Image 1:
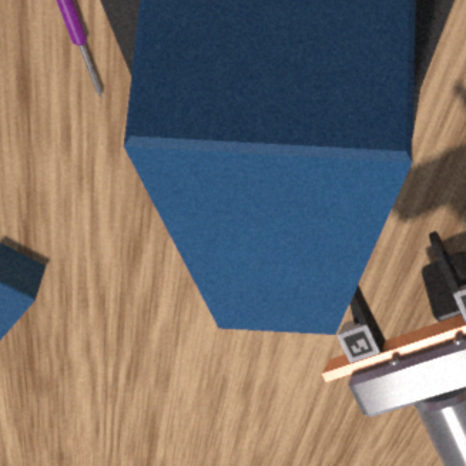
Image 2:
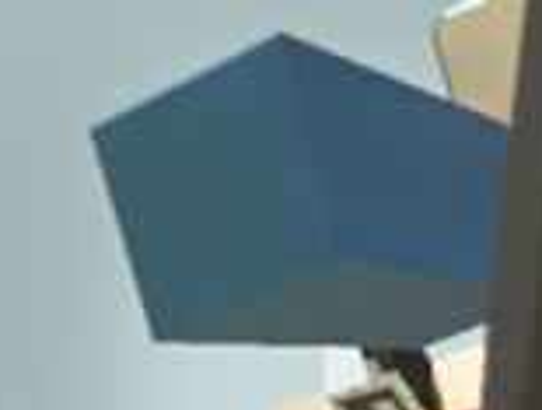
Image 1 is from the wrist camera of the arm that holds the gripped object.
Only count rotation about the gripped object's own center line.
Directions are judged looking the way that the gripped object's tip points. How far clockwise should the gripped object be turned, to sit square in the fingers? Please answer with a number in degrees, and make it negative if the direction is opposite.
-4
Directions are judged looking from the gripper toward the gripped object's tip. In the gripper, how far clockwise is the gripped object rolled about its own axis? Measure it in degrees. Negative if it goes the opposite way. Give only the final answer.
4
